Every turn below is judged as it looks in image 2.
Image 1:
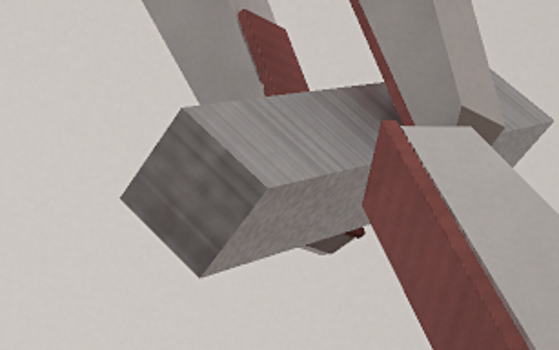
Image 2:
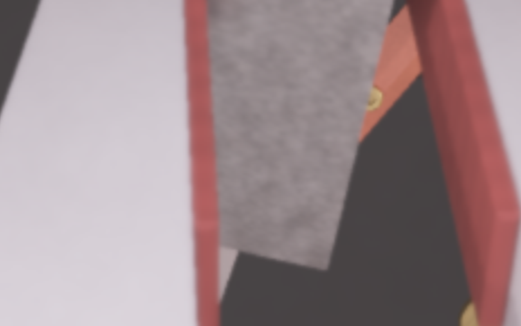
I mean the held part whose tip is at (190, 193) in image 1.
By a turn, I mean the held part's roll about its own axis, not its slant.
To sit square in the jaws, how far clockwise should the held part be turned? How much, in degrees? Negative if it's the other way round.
-15
